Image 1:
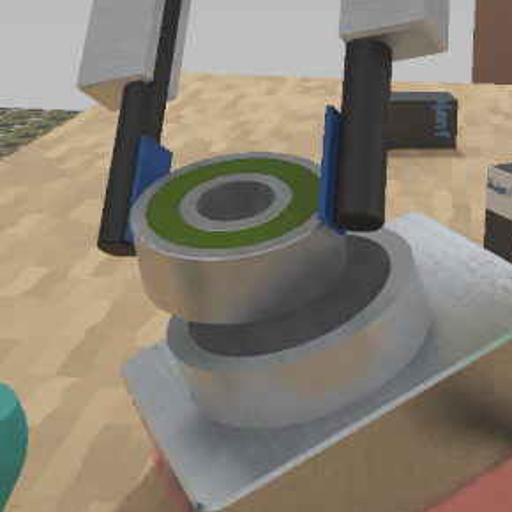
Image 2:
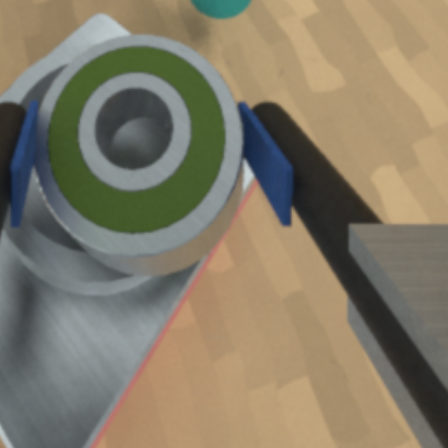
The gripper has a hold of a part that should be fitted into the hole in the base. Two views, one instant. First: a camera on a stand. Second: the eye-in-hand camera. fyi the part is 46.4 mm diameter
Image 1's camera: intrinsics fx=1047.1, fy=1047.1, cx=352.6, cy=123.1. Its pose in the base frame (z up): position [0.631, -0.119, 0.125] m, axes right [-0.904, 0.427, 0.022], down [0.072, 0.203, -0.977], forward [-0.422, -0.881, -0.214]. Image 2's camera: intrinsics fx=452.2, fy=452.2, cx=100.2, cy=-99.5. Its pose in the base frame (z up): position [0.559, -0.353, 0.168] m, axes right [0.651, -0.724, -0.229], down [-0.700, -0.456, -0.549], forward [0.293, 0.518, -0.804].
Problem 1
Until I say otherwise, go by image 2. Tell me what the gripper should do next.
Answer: Tilt the part's rear end 13° right, pivoting on its leading end. Move the part 12.3 mm left and 3.4 mm farther from the camera. Then guide it straight in.
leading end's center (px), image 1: (244, 261)
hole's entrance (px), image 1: (289, 290)
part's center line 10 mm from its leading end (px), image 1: (239, 224)
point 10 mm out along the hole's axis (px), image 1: (274, 252)
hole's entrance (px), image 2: (96, 141)
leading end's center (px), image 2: (144, 154)
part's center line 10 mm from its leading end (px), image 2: (137, 137)
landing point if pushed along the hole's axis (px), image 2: (142, 162)
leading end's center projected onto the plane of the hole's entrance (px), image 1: (252, 281)
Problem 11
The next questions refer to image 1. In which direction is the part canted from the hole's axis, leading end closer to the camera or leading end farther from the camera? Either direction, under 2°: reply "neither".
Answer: farther
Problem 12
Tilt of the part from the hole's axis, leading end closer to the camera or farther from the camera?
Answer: farther
